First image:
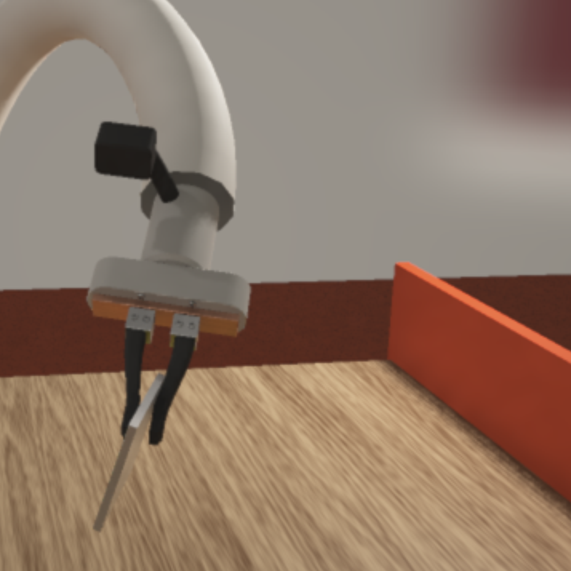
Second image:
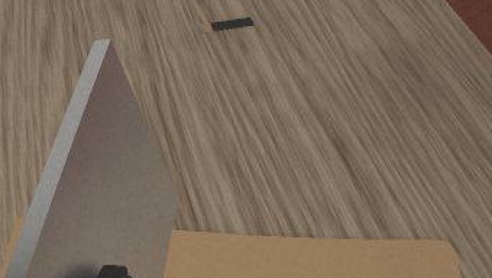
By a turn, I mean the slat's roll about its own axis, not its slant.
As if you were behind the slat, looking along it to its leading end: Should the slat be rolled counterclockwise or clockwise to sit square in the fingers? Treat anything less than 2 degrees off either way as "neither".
Clockwise
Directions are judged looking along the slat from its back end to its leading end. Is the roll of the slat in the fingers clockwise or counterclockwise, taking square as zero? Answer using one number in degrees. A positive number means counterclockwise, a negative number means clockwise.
12
